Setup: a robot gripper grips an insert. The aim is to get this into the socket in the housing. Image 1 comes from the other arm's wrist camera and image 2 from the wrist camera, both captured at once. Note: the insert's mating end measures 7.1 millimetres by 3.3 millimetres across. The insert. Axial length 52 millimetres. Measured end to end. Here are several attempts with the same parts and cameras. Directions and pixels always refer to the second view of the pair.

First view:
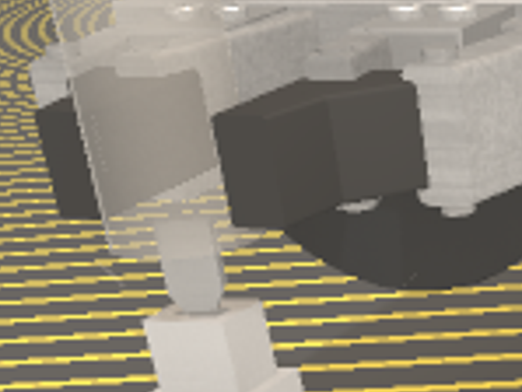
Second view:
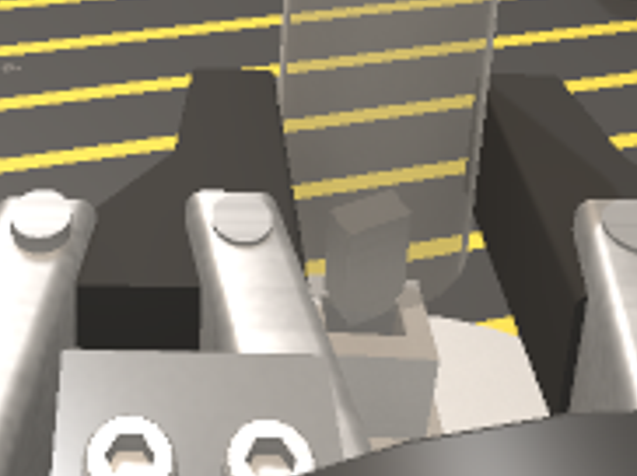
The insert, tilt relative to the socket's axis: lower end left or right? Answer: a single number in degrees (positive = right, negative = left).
2.5
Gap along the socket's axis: 0.3 mm

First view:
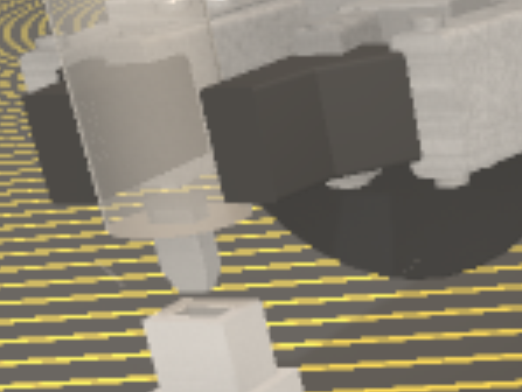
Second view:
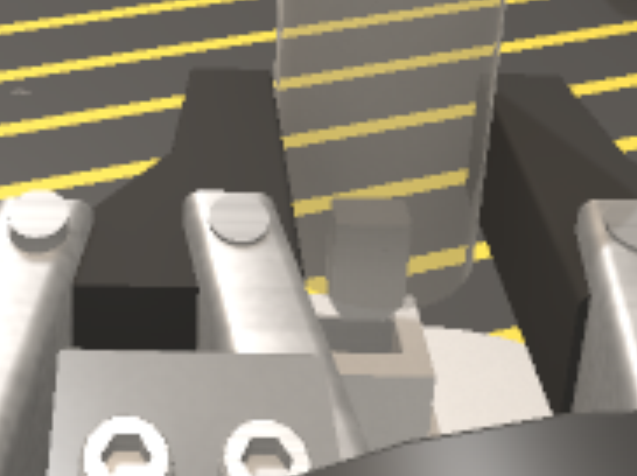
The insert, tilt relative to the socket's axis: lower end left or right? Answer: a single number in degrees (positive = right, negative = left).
0.0
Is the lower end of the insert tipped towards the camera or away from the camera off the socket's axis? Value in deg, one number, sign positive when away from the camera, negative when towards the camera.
0.0
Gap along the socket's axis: 2.7 mm

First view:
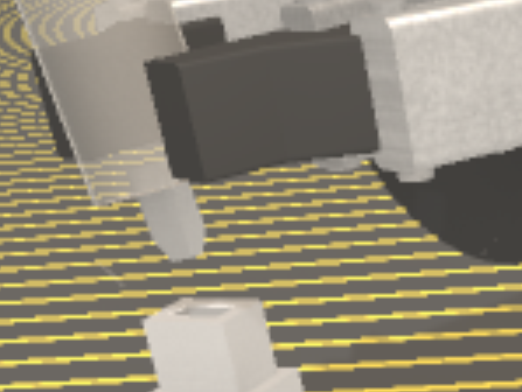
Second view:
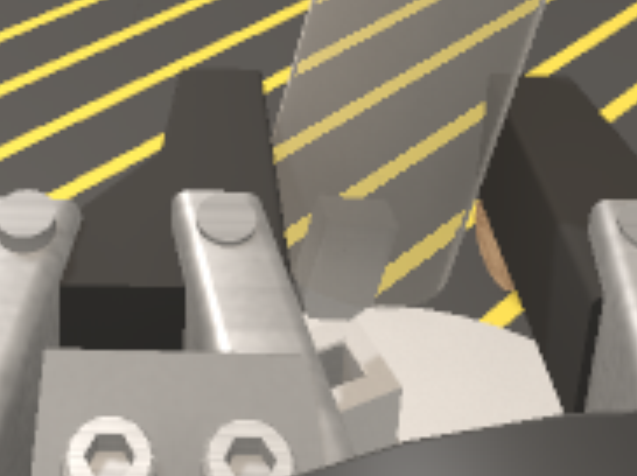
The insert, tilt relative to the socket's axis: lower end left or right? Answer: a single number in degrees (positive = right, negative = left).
-10.7
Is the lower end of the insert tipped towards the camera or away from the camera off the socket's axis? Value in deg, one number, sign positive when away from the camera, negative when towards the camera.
-3.7
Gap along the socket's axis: 7.2 mm

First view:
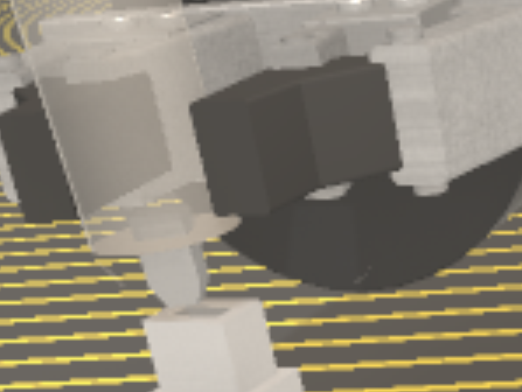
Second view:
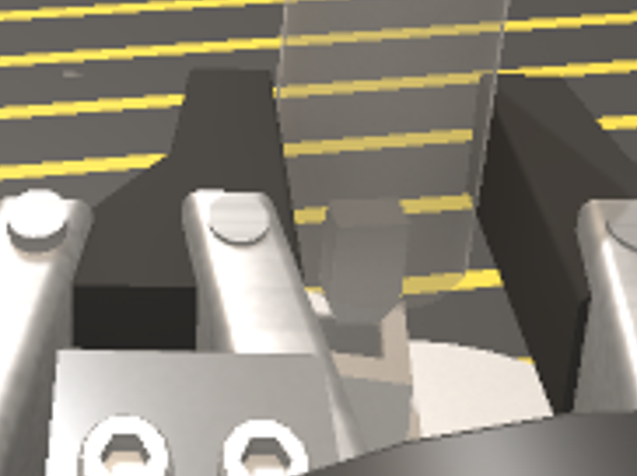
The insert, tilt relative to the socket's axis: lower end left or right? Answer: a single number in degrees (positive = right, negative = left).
-1.6
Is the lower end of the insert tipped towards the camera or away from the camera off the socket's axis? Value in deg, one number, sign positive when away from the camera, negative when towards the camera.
-1.8
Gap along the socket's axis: 1.3 mm
